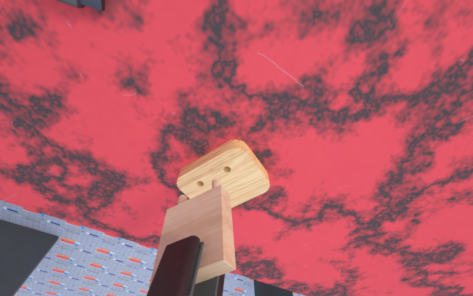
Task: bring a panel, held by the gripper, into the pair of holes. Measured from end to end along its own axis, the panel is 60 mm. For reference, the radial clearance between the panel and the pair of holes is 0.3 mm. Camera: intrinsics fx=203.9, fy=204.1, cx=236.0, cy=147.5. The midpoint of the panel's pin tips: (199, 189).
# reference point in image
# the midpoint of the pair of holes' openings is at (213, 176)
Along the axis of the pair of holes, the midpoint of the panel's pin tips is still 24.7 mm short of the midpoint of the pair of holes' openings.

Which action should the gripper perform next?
Swing the panel's rear end 5° left, pivoting on its leading end. Turn it 4° counterclockwise, as seen from its rear end. Shift the panel 9.3 mm right and 7.8 mm farther from the camera. Then slide it straight in.

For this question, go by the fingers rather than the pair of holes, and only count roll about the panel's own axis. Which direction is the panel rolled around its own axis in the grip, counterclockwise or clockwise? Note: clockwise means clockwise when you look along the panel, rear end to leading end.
Clockwise

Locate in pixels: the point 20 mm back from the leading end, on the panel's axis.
(197, 211)

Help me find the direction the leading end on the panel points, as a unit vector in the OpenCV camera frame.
[-0.09, -0.57, 0.81]

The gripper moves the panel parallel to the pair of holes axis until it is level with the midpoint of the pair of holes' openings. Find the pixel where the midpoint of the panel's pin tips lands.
(203, 168)

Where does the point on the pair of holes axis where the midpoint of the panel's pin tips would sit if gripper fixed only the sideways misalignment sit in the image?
(210, 198)

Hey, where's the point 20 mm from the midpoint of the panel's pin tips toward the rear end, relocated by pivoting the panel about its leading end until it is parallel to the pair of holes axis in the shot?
(194, 211)
